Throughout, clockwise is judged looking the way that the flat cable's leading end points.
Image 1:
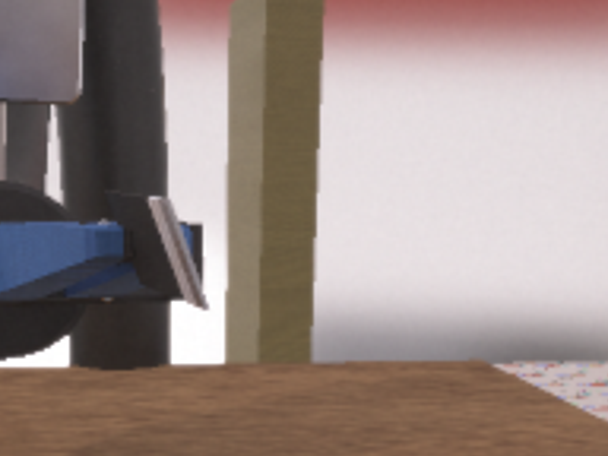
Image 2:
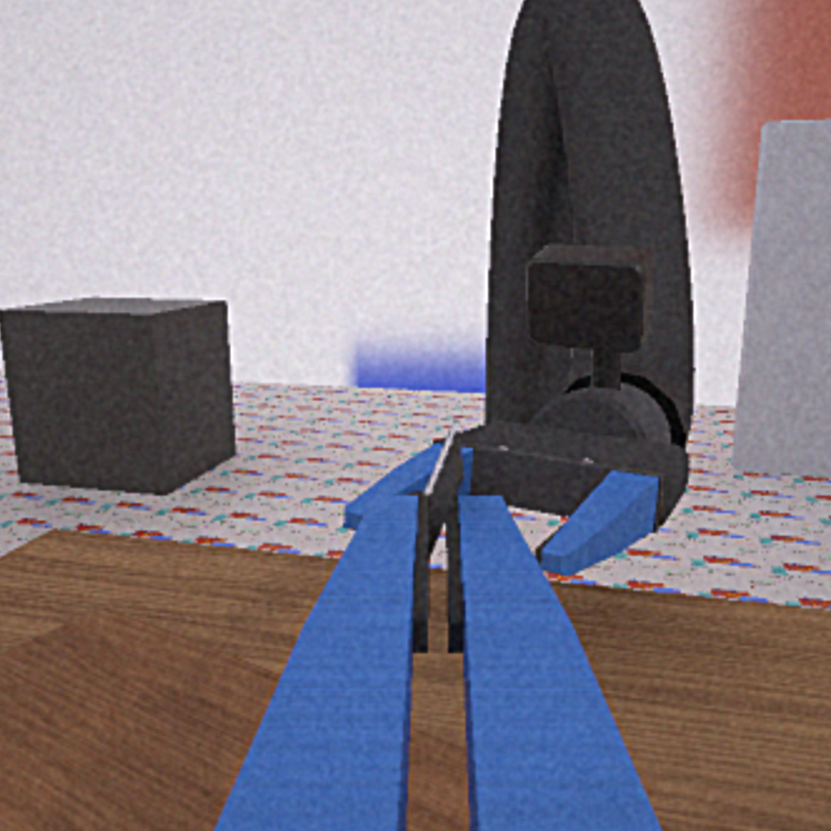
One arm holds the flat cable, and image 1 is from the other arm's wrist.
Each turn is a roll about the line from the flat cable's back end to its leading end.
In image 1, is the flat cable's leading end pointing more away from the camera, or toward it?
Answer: Toward
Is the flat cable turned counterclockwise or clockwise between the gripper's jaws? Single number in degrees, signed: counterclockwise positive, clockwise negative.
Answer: -21
